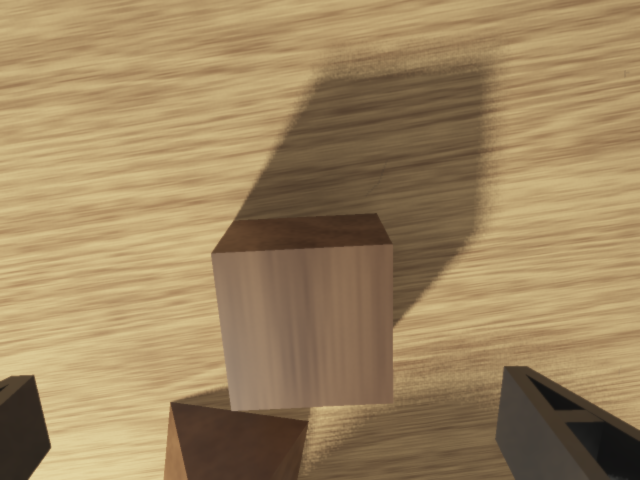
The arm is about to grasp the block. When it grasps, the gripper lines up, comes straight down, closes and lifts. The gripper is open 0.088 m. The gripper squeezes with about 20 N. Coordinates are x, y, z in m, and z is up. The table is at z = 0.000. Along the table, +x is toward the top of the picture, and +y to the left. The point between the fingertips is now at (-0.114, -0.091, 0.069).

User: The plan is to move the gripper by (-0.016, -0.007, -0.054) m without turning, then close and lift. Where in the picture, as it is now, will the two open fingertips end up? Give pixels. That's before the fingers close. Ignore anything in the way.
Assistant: (174, 342) and (451, 337)

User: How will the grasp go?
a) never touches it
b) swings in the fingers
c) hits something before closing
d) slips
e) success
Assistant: e

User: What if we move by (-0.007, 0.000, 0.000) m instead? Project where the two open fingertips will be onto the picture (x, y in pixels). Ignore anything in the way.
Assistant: (49, 440) and (495, 432)

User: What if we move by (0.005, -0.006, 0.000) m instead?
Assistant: (70, 389) and (534, 380)

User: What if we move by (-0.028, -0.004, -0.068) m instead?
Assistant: (180, 350) and (428, 346)

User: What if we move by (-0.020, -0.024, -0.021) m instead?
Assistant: (202, 422) and (551, 416)
